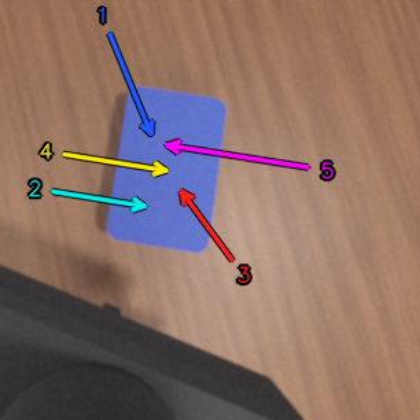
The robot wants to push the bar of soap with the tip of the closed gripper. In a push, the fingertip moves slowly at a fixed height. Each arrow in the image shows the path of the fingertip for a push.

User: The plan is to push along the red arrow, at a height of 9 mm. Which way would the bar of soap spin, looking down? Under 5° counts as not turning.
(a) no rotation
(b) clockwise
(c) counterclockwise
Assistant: b
